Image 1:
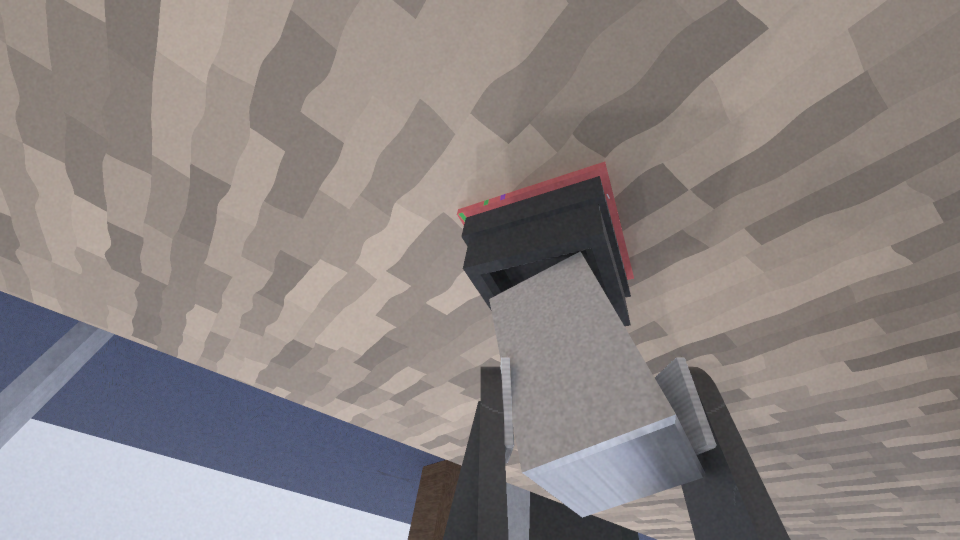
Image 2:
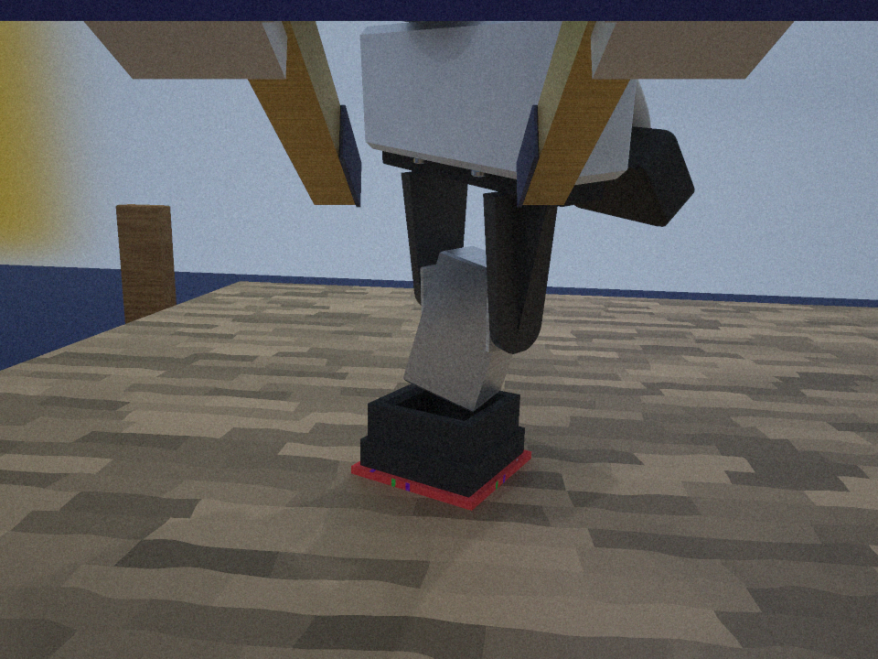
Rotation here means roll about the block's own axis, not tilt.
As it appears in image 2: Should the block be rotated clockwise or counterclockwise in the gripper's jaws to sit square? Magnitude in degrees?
31° clockwise

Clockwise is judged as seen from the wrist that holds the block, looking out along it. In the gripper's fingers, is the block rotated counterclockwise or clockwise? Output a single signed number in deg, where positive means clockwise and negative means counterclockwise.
-31
